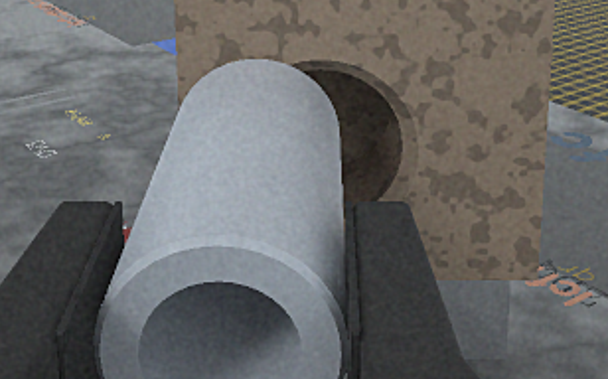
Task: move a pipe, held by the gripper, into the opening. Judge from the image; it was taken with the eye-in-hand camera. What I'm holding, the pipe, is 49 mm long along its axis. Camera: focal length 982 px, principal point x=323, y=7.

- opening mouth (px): x=320, y=153
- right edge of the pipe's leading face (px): x=339, y=144
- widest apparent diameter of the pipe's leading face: 165 px
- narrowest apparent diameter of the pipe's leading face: 153 px
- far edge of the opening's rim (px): x=313, y=228
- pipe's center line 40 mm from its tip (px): x=230, y=297
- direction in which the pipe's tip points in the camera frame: [0.00, -0.26, 0.97]
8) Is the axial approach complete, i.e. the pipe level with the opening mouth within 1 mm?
yes
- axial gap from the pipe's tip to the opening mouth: 0.1 mm
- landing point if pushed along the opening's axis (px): x=257, y=137
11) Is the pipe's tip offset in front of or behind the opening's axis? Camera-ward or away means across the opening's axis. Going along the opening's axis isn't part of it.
in front
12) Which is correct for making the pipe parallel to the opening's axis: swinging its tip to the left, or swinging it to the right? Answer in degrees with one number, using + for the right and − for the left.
0
